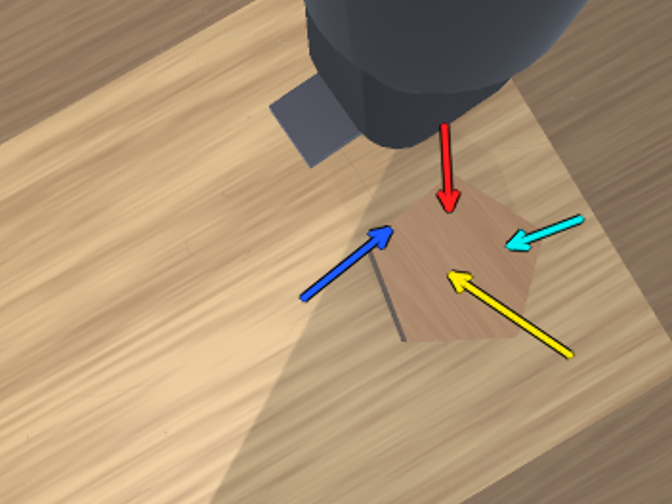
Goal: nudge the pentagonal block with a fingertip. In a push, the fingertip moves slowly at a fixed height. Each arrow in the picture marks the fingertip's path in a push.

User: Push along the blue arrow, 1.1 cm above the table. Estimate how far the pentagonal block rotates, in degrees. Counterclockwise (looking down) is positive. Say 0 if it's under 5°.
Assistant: -24
